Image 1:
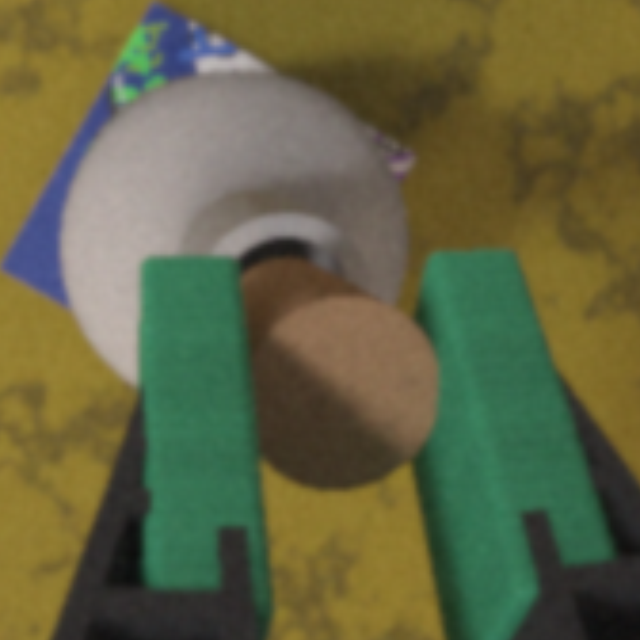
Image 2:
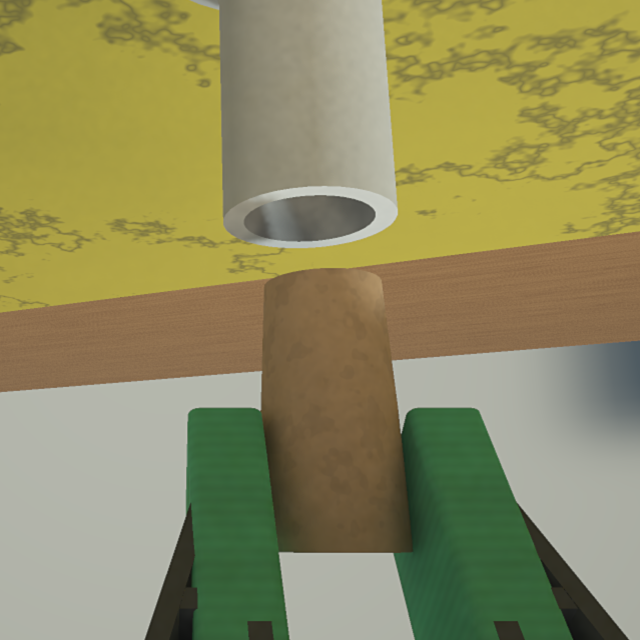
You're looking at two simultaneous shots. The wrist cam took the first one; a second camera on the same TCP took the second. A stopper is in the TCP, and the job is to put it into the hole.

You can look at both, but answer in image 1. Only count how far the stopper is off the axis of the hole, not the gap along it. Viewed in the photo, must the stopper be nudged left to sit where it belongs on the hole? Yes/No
No
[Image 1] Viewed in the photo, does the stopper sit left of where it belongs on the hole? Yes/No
Yes
